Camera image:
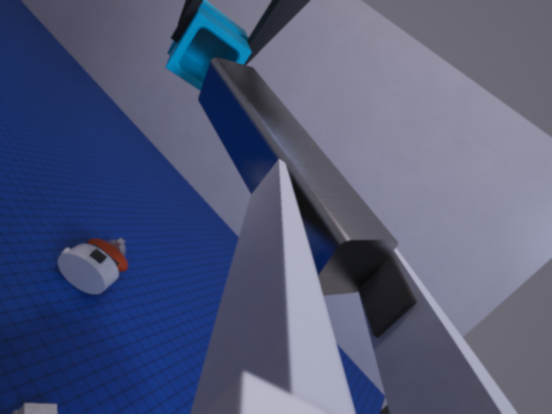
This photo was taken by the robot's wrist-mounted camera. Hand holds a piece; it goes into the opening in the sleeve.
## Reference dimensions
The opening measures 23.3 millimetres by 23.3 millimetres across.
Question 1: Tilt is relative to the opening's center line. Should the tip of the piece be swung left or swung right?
It should be swung right.
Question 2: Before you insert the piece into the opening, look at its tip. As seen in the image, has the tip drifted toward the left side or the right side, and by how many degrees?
The left side, 15 degrees
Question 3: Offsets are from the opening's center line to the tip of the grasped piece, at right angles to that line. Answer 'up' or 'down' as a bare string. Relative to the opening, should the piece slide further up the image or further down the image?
up
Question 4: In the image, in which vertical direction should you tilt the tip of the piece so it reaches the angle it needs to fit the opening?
Down
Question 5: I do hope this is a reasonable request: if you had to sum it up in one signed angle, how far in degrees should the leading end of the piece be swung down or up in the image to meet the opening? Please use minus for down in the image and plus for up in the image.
-13°
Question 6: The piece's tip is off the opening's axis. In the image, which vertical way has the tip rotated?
Up
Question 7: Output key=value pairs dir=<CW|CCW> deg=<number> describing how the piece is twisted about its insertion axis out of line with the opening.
dir=CCW deg=15
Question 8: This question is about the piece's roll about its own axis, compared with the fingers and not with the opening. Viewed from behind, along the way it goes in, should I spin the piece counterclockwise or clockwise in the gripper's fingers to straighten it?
clockwise
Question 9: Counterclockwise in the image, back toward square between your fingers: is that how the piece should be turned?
No
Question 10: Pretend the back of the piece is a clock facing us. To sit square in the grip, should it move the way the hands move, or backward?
It should move the way the hands move, 15°.
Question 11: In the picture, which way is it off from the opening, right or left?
right
